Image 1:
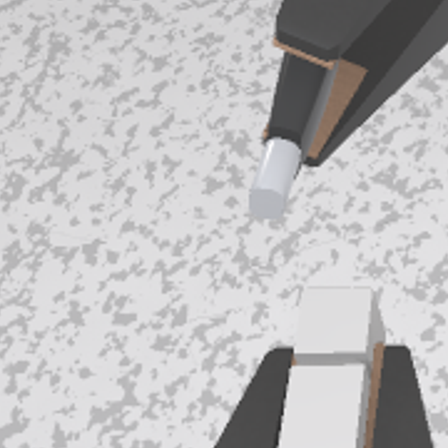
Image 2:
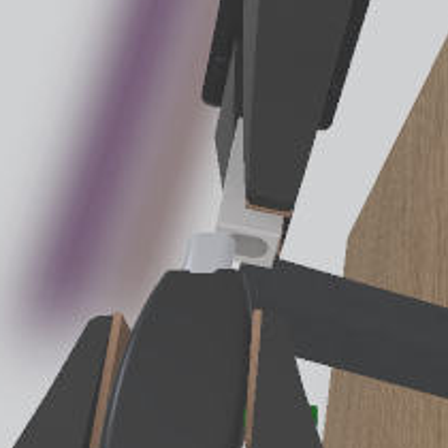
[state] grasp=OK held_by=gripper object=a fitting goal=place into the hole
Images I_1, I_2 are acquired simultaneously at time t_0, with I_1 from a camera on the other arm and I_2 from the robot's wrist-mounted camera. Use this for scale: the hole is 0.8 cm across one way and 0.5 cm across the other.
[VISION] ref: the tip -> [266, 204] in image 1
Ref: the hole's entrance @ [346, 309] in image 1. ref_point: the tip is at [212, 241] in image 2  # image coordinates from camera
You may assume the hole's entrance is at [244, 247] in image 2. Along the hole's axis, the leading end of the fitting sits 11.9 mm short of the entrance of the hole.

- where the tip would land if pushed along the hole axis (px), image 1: [250, 285]
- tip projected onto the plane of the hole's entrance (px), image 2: [221, 195]
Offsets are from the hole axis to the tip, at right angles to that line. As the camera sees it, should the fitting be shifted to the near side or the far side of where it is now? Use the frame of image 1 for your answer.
the far side
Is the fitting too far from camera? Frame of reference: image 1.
No
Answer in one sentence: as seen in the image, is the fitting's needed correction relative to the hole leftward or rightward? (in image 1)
Its needed correction is rightward.
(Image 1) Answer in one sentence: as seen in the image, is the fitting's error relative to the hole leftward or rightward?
Its error is leftward.
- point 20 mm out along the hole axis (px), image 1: [362, 179]
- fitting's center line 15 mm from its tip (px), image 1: [294, 114]
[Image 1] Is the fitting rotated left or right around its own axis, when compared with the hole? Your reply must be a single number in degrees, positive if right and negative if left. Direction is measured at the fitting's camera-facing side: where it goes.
17
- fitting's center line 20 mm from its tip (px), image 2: [191, 344]
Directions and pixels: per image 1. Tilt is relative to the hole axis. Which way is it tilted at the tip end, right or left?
left
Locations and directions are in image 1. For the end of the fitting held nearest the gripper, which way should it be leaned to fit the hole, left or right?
left
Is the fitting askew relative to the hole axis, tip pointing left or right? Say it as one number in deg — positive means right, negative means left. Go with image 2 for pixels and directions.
0
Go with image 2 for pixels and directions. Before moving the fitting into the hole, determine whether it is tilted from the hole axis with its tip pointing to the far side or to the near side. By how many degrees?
6° to the near side
